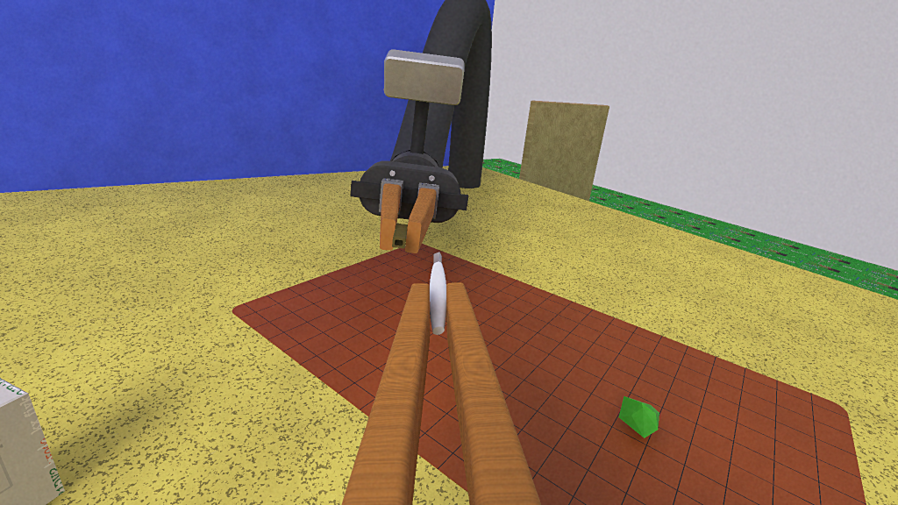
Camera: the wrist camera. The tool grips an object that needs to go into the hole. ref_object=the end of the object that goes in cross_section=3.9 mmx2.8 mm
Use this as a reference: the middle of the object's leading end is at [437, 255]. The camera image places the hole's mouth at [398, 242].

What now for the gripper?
Twist the object 31° clockwise, as seen from its back end. Move the object 22.0 mm to the left and 4.2 mm toward the viewer. Then push it straight in.

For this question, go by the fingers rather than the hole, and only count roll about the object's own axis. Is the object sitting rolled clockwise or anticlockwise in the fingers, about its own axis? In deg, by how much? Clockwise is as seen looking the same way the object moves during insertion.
Can't tell exactly from this view: probably between 12° anticlockwise and 49° anticlockwise. I'd look again from closer, or from another side.
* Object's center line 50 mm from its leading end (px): [438, 301]
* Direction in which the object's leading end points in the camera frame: [-0.03, -0.40, 0.92]
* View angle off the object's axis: 25°
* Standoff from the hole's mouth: 2.3 mm
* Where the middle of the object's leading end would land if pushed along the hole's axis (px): [437, 253]
